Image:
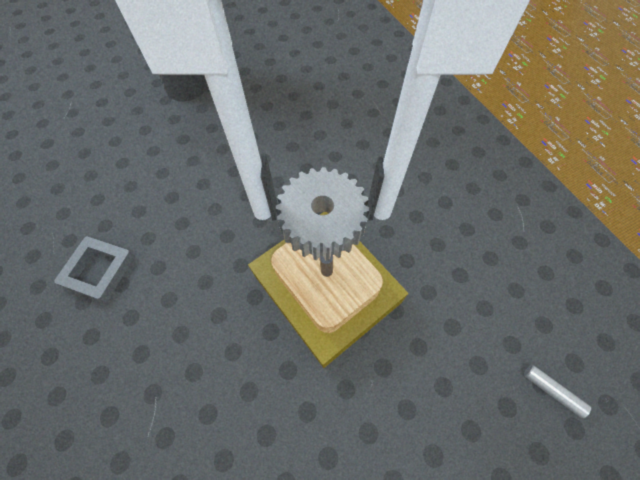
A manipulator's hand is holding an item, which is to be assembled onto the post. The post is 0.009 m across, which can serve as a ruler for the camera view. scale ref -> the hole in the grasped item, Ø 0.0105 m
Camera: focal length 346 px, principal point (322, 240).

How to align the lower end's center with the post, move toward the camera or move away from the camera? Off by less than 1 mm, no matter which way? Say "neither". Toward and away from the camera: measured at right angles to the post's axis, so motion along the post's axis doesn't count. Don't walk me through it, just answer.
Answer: Away
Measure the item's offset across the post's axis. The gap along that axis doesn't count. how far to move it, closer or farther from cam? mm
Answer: farther, 5.4 mm
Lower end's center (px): (322, 221)
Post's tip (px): (326, 257)
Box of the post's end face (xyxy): [319, 250, 333, 263]
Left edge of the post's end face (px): (319, 257)
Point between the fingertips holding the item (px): (322, 211)
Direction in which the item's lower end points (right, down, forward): [0.00, 0.43, 0.90]
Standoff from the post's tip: 58.4 mm
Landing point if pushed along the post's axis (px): (324, 265)
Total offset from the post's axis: 5.6 mm
